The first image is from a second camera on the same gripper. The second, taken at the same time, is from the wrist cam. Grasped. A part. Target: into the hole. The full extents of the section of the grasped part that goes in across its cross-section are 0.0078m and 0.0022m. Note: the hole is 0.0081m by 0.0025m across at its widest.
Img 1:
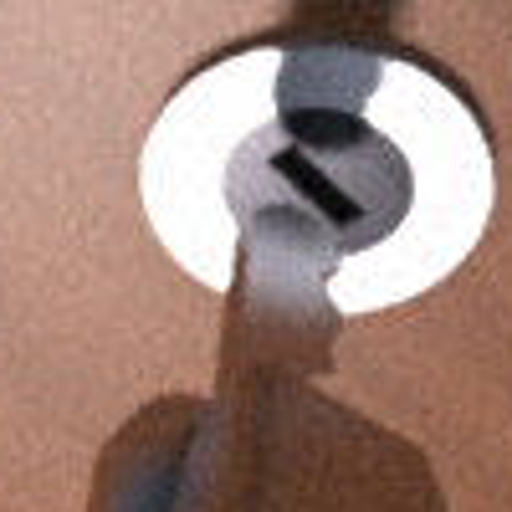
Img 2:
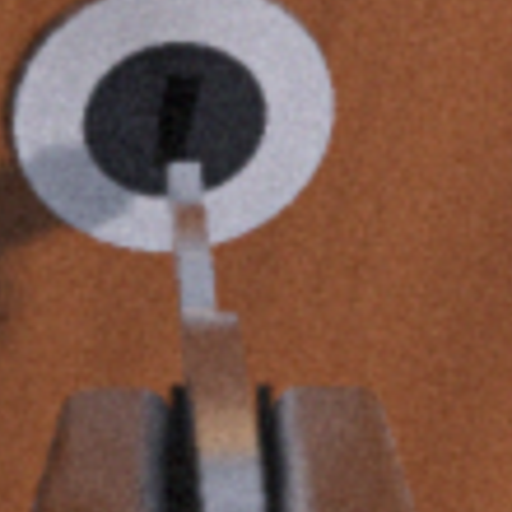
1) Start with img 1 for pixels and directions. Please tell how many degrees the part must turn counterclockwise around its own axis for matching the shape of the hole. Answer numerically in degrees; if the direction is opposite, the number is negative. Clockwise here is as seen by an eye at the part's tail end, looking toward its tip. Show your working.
Across its tip, its midline runs from [279, 212] to [307, 230]
Matched to the hole, that would run from [281, 210] to [304, 232]
So it's rolled about 11° counterclockwise
=> -11
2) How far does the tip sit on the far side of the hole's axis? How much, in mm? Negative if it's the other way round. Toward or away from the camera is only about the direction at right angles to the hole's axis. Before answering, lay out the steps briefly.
Img 1: tip at [293, 221], hole at [317, 186]
Img 2: tip at [182, 181], hole at [175, 122]
Let g be the gap along the axis, d the offset away from img 1's camera, and s the offset to the right in img 1
s ≈ -1.5 mm
In img 1 it looks 2.4 mm out along the axis: 0.65 g + 0.76 d + 0.01 s = 2.4
In img 2 it looks 4.3 mm out along the axis: 0.55 g - 0.38 d - 0.74 s = 4.3
Solving: g = 5.0 mm, d = -1.1 mm
=> -1.1
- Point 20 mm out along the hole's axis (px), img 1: [306, 394]
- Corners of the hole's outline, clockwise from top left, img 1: [264, 160], [292, 142], [368, 213], [341, 230]
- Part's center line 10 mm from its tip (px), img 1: [284, 317]
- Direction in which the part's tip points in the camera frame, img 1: [0.07, -0.64, 0.77]
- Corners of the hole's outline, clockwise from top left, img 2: [168, 73], [201, 77], [182, 168], [149, 165]
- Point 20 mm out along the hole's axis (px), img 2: [207, 285]
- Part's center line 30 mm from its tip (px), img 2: [216, 475]
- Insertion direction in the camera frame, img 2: [-0.13, -0.60, 0.79]
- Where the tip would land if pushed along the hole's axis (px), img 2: [174, 143]
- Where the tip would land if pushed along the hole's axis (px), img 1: [296, 172]
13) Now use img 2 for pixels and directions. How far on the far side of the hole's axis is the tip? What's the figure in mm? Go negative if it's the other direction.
1.8
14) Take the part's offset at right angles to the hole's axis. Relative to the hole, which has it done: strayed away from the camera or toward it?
away
